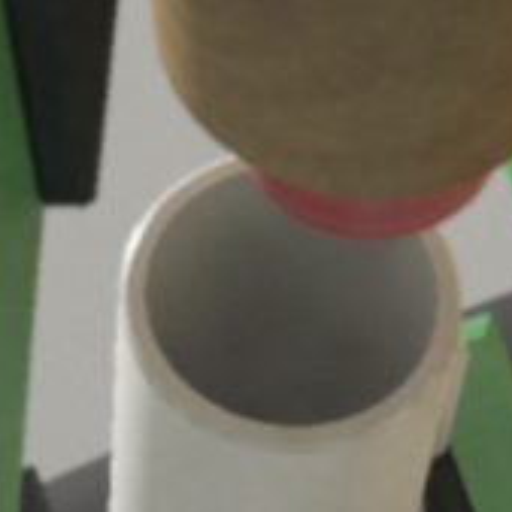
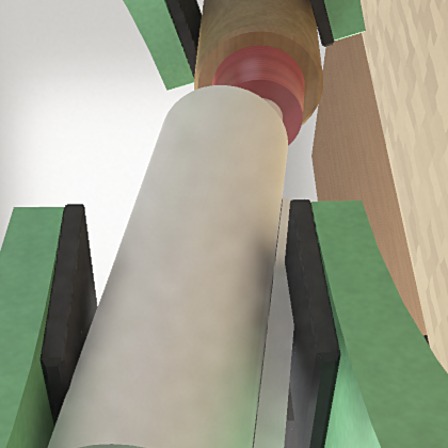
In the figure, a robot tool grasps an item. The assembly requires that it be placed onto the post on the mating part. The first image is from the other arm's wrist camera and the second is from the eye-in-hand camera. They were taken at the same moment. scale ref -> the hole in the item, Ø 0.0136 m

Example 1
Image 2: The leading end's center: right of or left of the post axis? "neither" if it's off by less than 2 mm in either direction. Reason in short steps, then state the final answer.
Leading end at [223, 142], post at [258, 142]
Gap along the axis ≈ 3.5 mm
Pushed straight on, it lands at [224, 127]
Its miss has a component of 33.9 px left
Scale that way ≈ 7.8 px/mm
Offset = 33.9 / 7.8 = 4.3 mm
=> Left

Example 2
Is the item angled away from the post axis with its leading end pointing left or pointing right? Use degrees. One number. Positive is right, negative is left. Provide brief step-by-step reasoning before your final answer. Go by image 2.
Leading end at [223, 142]
30 mm back along its center line: [186, 304]
If it were straight, that would be at [214, 311]
The difference has a component of 28.5 px left
At about 10.31 px/mm, that's 28.5 / 10.31 = 2.8 mm
Its rear end leans asin(2.8 / 30) = 5° that way, so its leading end points right
=> 5

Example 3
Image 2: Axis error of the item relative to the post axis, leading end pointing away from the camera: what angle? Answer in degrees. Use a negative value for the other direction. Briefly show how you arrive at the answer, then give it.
If it were straight, the item would be seen about 33° from end-on
It's seen about 32° from end-on
Its rear end leans 33 - 32 = 1° toward the camera, so its leading end points away from the camera
=> 1

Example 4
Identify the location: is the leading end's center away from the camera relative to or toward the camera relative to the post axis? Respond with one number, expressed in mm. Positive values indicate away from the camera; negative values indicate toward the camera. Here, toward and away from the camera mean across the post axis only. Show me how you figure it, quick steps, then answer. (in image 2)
Image 2: leading end at [223, 142], post at [258, 142]
Image 1: leading end at [292, 290], post at [369, 186]
Let g be the gap along the axis, d the offset away from image 2's camera, and s the offset to the right in image 2
s ≈ -4.4 mm
In image 2 it looks -0.1 mm out along the axis: 0.54 g + 0.84 d + 0.03 s = -0.1
In image 1 it looks 4.8 mm out along the axis: 0.51 g - 0.81 d - 0.29 s = 4.8
Solving: g = 3.4 mm, d = -2.2 mm
=> -2.2
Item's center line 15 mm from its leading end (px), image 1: [270, 447]
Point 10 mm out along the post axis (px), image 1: [365, 293]
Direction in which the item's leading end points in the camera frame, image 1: [0.10, -0.71, -0.69]
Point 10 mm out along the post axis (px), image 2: [258, 187]
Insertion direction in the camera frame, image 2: [0.07, -0.67, 0.74]
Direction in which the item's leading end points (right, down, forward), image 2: [0.16, -0.65, 0.75]
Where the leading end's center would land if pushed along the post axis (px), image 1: [291, 252]
